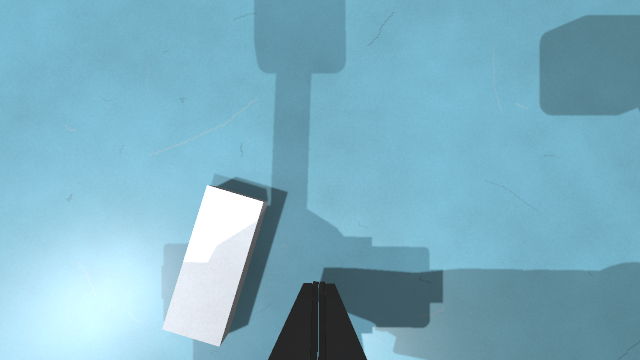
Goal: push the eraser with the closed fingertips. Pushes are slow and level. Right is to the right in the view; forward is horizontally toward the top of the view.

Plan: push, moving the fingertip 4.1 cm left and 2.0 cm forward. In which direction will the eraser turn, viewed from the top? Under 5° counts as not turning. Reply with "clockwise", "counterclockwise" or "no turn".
counterclockwise

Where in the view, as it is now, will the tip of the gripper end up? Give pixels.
[219, 245]

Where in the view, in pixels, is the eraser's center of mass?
[218, 261]

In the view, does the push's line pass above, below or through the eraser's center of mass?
Above it

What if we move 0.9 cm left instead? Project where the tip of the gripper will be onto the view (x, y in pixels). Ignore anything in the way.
[297, 294]
